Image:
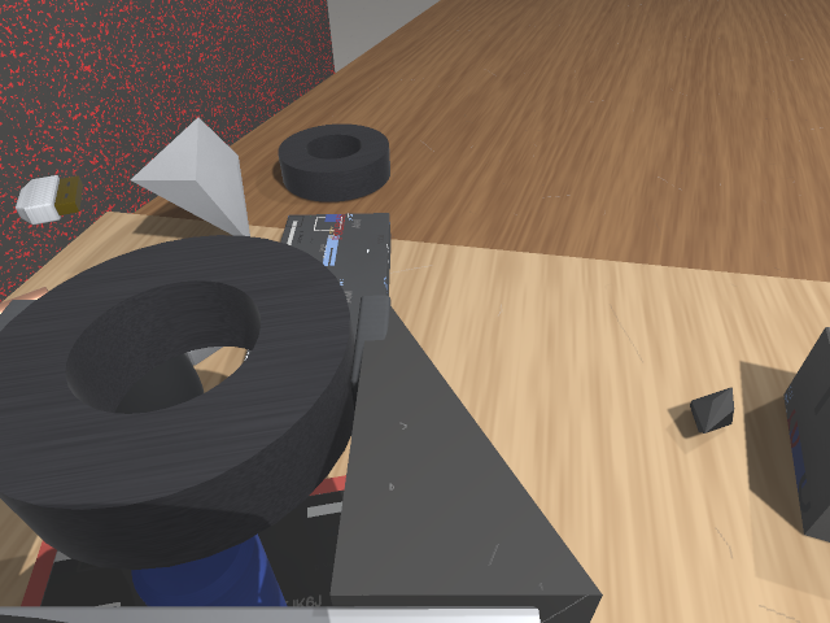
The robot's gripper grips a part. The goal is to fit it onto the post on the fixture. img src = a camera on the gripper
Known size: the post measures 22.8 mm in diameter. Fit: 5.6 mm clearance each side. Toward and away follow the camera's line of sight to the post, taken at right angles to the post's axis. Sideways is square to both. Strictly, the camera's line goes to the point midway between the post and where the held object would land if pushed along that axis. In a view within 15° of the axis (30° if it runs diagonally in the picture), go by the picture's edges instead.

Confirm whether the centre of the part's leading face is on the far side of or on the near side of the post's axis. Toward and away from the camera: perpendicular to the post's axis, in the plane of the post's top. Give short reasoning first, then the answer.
Lower end at [198, 405], post at [191, 544]
Gap along the axis ≈ 13.7 mm
Pushed straight on, it lands at [215, 445]
Its miss has a component of 74.8 px to the far side
Scale that way ≈ 3.93 px/mm
Offset = 74.8 / 3.93 = 19.0 mm
Answer: far side

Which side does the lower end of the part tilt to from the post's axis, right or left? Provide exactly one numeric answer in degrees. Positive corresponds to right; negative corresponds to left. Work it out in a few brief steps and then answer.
Lower end at [198, 405]
10 mm back along its center line: [182, 372]
If it were straight, that would be at [184, 371]
The difference has a component of 1.7 px left
At about 5.63 px/mm, that's 1.7 / 5.63 = 0.3 mm
Its top leans asin(0.3 / 10) = 2° that way, so its lower end points right
Answer: +2

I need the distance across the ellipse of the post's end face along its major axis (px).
114 px

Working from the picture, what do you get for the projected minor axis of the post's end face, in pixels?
83 px

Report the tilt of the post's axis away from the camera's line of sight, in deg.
34°
